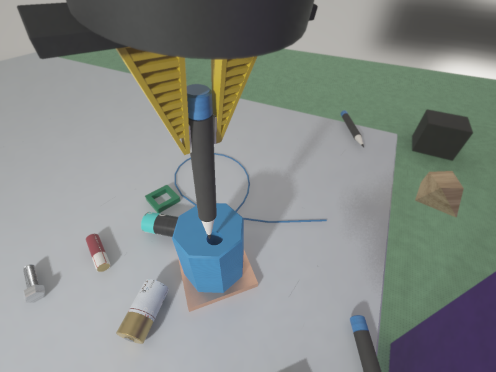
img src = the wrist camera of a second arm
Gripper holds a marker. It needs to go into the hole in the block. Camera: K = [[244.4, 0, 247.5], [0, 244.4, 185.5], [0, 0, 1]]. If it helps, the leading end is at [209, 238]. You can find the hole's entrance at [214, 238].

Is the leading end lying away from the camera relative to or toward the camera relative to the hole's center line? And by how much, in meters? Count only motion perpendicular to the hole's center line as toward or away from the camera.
Toward, 0.002 m
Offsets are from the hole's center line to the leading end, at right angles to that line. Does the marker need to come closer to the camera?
No.
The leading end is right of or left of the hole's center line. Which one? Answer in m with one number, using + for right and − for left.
-0.005
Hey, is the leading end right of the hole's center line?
No
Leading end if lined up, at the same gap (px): [214, 235]
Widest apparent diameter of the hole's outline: 17 px
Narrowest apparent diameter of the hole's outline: 14 px
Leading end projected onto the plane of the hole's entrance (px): [210, 240]
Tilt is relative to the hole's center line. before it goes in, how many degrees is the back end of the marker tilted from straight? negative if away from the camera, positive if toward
+3°
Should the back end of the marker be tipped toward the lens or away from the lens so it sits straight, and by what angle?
Away from the lens, 3°
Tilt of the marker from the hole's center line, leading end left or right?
Left
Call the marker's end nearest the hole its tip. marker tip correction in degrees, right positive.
2
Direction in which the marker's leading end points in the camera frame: [-0.07, 0.69, 0.72]
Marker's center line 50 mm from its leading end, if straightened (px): [203, 199]
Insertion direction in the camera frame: [-0.01, 0.73, 0.69]
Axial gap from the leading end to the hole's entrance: 0.004 m
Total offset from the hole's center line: 0.005 m
